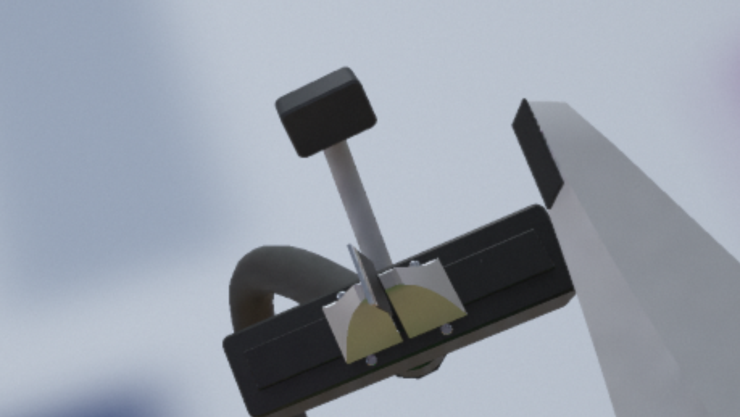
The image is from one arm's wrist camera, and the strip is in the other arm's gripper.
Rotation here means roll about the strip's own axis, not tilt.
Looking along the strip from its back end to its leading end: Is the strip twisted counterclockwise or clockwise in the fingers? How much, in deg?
5° counterclockwise
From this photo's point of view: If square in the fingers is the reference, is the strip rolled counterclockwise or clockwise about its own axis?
Clockwise
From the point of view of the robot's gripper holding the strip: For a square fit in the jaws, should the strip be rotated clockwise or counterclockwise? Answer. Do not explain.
Clockwise
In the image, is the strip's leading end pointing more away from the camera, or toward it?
Toward
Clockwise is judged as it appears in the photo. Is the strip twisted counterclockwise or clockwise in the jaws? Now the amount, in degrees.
5° clockwise
